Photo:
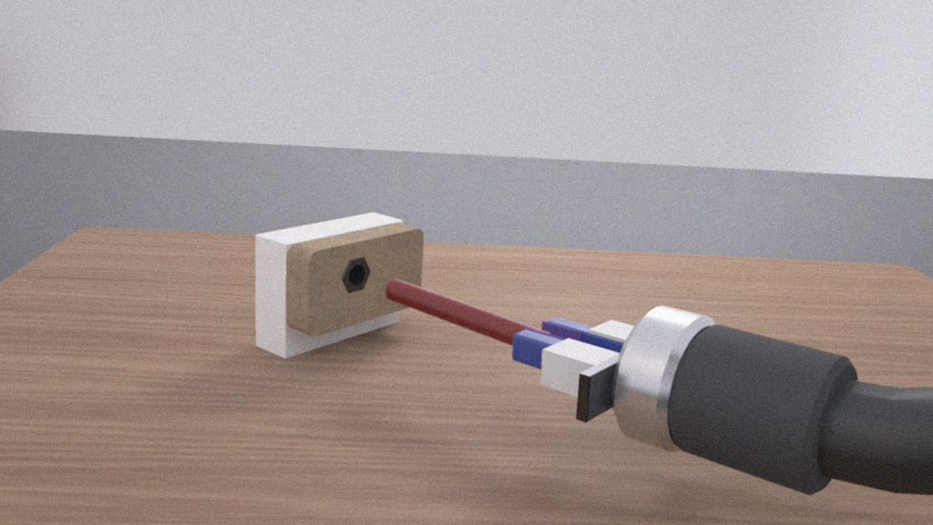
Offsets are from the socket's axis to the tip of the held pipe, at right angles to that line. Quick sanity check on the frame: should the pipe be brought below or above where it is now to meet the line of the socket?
Above

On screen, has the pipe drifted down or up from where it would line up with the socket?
Down

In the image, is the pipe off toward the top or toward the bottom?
Bottom

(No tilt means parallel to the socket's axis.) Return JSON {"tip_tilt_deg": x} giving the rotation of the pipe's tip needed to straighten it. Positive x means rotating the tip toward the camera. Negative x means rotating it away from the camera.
{"tip_tilt_deg": 3}
